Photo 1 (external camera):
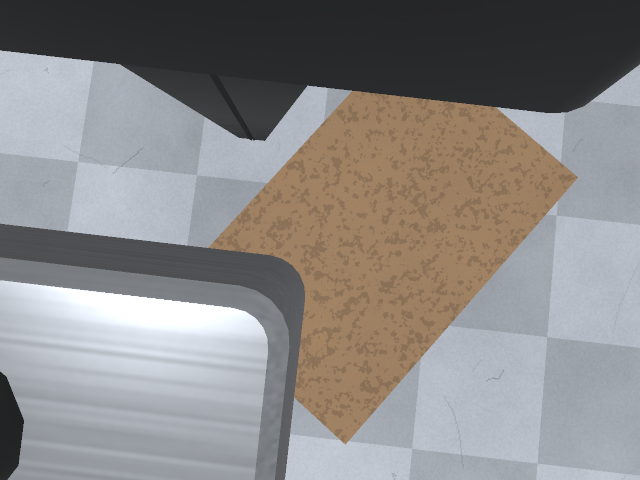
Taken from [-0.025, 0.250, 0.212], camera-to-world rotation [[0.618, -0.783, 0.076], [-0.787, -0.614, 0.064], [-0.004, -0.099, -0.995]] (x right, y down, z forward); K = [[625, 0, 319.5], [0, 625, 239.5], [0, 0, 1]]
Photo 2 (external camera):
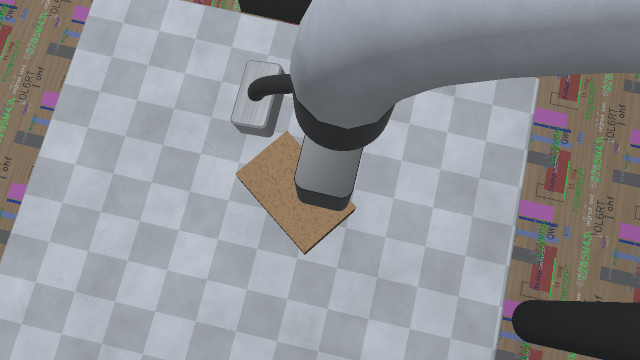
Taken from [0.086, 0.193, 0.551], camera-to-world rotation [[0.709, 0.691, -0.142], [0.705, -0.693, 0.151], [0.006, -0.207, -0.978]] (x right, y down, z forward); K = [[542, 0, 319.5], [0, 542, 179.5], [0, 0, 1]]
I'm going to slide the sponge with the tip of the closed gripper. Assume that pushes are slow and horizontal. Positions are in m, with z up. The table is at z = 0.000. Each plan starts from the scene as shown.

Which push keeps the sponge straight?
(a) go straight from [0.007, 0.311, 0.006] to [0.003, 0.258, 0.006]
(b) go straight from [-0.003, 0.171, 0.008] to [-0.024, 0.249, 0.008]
(a)

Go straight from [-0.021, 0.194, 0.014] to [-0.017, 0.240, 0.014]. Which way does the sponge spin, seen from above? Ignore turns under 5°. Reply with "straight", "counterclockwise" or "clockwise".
clockwise

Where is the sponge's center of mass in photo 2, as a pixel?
[295, 192]

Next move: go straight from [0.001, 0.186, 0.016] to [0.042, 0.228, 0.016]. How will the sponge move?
It slides, and turns counterclockwise by about 20° (seen from above).

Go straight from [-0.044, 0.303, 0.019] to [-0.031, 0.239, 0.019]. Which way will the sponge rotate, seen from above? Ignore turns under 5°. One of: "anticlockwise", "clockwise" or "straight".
anticlockwise

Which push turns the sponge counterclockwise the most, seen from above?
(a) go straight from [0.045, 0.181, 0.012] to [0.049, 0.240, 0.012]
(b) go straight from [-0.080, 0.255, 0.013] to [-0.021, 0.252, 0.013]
(a)

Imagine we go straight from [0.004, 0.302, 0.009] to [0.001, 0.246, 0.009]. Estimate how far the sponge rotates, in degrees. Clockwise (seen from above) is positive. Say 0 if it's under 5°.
0

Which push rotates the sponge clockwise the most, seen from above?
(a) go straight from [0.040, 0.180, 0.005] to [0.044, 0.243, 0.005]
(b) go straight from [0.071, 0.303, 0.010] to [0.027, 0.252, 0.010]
(b)

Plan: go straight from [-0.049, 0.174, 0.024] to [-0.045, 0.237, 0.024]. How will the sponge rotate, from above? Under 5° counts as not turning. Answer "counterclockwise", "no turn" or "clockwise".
clockwise

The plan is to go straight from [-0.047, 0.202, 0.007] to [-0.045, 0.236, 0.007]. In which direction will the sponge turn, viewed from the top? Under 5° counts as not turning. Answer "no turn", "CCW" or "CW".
CW

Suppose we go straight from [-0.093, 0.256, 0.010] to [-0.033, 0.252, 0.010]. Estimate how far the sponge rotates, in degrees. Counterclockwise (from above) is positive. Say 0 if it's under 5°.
0

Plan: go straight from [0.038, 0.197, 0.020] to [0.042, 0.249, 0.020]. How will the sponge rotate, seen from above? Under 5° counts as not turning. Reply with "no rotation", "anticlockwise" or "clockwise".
anticlockwise

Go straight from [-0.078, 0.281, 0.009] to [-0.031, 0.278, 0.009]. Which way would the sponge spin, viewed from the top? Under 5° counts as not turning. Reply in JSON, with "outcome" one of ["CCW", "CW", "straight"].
{"outcome": "CW"}
